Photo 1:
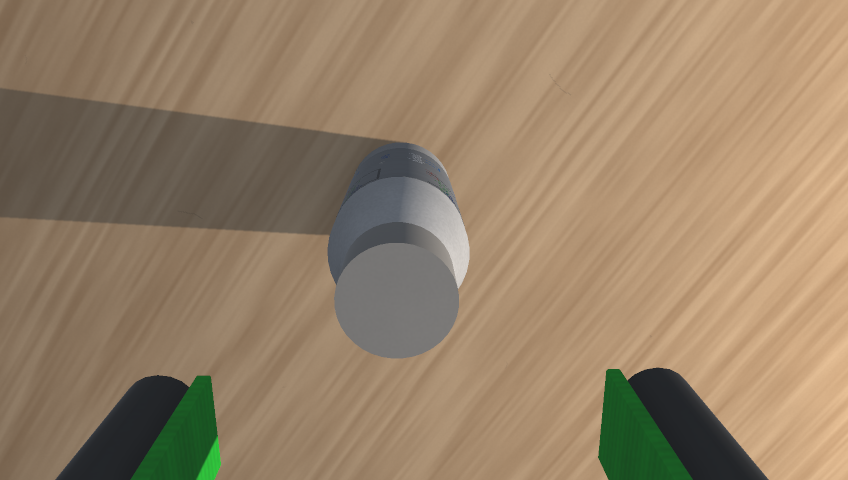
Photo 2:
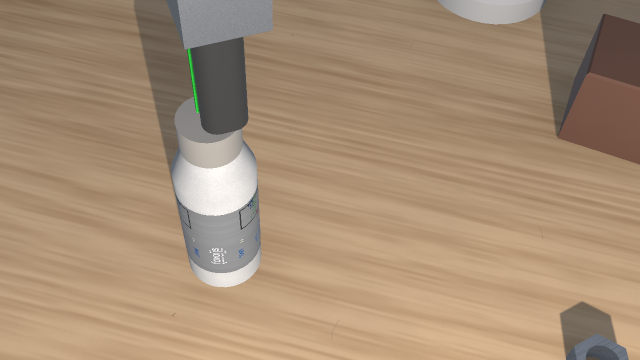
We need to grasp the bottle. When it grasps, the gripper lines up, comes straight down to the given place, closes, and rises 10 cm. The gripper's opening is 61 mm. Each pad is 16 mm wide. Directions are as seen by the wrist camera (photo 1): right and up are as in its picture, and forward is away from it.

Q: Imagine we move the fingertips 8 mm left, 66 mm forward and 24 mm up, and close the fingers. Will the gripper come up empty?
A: No.

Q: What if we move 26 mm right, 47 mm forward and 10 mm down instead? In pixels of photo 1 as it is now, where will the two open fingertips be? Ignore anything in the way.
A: (396, 404) and (657, 400)

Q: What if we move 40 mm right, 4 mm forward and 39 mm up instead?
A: (470, 172) and (836, 170)

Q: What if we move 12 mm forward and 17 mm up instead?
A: (239, 306) and (582, 302)
